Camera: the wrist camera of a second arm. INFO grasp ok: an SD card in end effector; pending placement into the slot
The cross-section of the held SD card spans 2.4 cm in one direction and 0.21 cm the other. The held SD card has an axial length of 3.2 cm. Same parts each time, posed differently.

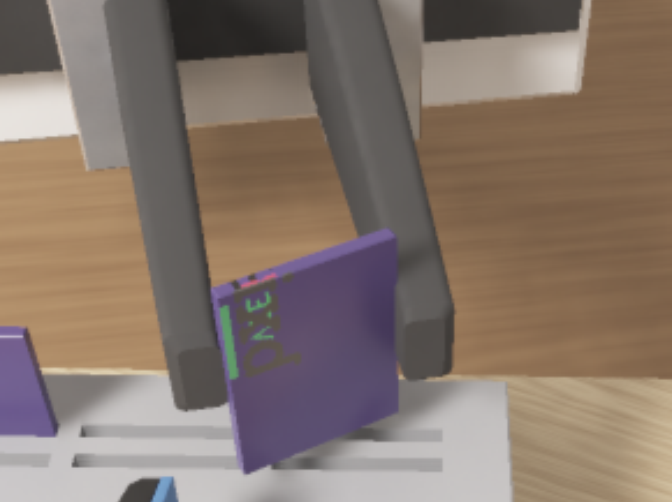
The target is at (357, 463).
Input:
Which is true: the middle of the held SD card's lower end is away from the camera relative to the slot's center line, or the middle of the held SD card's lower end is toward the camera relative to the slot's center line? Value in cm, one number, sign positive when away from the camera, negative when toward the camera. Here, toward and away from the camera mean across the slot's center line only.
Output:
0.09
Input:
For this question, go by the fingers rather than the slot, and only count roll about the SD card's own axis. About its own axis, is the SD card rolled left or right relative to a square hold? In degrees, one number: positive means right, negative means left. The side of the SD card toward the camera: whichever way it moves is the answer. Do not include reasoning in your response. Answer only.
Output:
19
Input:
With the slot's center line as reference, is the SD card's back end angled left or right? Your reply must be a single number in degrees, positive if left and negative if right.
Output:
0
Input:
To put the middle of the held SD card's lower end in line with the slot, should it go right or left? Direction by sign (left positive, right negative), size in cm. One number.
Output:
-0.50
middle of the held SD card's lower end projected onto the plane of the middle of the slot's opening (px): (321, 461)
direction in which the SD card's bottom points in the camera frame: [-0.06, 0.66, 0.75]
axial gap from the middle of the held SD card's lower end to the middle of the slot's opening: 0.46 cm

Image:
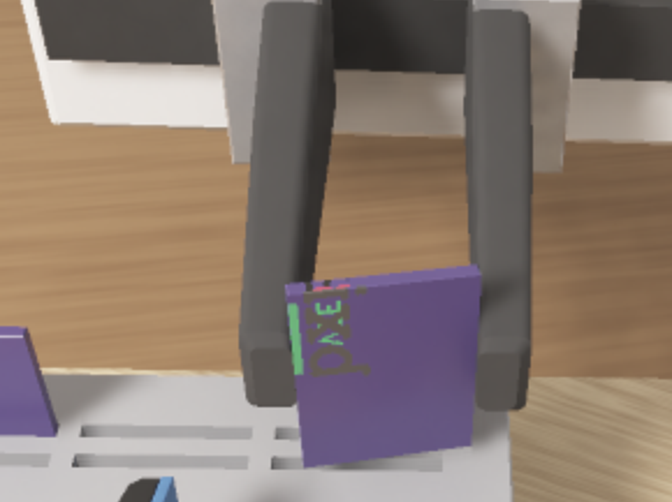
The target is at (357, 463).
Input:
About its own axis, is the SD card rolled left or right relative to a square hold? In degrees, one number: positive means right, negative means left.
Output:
11
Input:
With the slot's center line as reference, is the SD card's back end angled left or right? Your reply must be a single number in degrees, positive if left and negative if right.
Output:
0
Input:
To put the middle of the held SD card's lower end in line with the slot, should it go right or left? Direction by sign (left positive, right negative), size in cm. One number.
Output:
0.43
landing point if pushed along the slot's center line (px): (387, 463)
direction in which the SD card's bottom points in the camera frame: [-0.06, 0.66, 0.75]
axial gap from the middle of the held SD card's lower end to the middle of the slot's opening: 0.23 cm

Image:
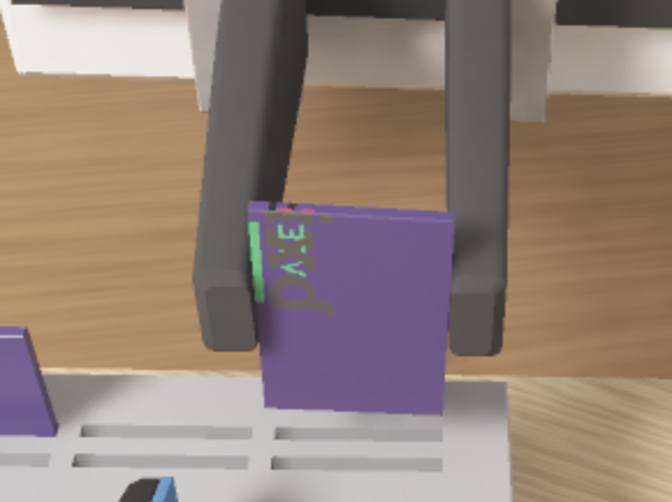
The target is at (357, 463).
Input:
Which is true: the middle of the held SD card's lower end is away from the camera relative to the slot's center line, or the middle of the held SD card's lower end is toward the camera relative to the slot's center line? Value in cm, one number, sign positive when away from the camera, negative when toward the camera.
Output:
-0.02
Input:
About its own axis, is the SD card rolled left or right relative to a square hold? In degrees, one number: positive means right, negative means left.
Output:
-1
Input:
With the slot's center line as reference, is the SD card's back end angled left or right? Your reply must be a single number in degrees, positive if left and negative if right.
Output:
-1
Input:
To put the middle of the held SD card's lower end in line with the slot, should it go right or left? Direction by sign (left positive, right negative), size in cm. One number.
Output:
0.00
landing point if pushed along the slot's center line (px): (357, 464)
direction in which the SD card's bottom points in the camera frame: [-0.08, 0.69, 0.72]
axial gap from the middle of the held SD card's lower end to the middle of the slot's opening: 1.17 cm
